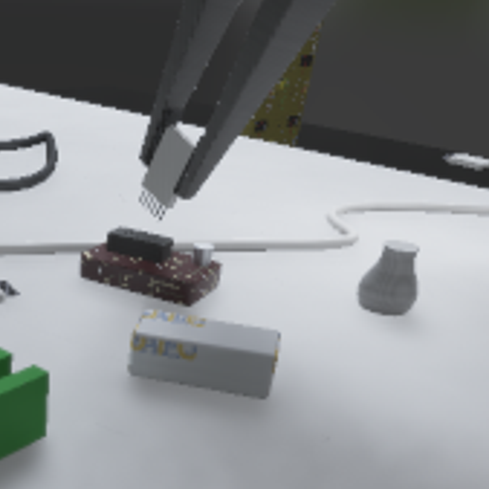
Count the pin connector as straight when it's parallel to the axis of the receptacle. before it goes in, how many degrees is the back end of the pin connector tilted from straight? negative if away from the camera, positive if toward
+9°

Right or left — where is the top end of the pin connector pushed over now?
It is pushed over to the right.

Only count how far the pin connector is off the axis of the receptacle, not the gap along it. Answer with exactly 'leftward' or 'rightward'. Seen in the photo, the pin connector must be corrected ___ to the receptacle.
leftward

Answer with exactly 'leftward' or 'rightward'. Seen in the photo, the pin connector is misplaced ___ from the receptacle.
rightward
